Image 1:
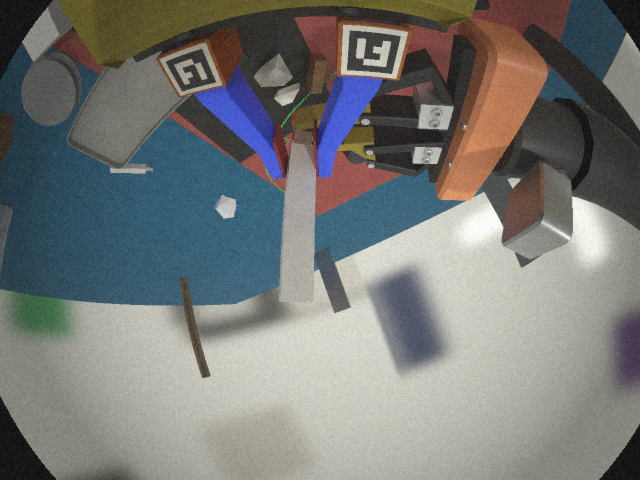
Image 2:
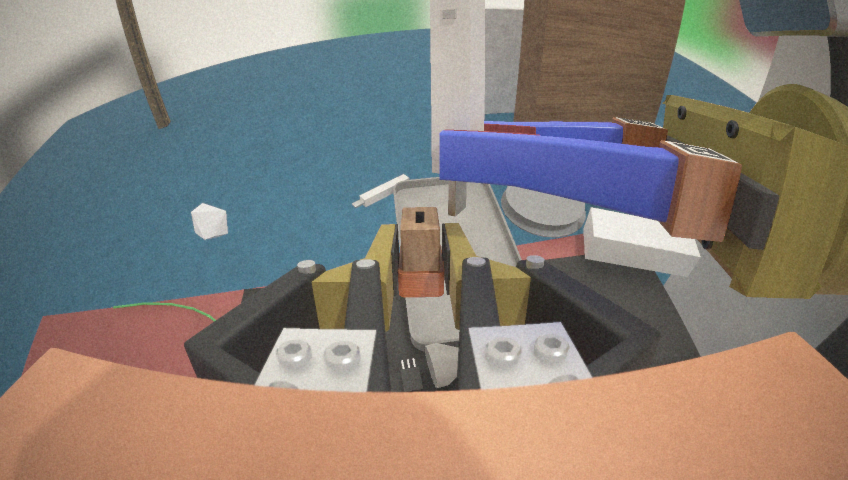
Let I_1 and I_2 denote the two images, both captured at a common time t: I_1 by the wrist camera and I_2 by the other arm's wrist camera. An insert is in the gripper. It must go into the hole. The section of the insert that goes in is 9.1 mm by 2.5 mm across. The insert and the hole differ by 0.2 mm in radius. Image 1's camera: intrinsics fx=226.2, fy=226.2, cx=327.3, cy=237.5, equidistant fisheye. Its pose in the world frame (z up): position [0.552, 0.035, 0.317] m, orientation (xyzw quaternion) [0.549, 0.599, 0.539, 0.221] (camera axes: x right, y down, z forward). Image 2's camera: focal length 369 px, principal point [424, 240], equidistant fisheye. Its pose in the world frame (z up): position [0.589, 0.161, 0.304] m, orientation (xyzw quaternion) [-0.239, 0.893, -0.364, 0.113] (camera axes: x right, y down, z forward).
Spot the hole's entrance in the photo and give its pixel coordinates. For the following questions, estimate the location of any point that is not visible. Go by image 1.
[309, 143]

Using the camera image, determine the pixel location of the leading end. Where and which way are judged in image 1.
[303, 132]

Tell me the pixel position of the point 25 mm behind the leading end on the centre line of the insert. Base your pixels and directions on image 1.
[300, 169]

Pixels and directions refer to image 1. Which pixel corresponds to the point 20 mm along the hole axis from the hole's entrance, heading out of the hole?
[308, 171]

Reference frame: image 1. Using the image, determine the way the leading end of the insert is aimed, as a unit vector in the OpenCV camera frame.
[0.00, -0.96, 0.28]

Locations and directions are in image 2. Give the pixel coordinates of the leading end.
[457, 211]

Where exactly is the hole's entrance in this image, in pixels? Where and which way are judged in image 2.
[419, 216]

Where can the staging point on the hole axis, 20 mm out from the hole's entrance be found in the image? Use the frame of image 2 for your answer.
[418, 156]

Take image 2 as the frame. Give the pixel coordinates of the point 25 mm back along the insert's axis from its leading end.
[458, 134]

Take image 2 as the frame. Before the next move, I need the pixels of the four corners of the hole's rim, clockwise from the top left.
[415, 211], [424, 211], [424, 222], [415, 222]

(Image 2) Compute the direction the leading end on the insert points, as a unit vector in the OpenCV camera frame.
[0.01, 0.90, 0.44]

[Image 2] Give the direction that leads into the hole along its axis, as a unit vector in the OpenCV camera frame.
[0.01, 0.90, 0.44]

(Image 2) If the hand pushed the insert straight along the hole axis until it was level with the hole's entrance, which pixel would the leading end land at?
[457, 216]

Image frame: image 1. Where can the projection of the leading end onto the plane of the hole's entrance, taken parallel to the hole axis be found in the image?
[303, 130]

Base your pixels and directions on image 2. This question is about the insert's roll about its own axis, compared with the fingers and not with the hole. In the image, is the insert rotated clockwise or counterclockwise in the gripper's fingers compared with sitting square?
clockwise

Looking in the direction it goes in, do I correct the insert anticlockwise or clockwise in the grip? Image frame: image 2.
anticlockwise

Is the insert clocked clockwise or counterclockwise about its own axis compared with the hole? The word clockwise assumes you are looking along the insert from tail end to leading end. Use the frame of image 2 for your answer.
clockwise

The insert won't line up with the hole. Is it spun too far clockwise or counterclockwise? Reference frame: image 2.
It's spun 29° too far clockwise.
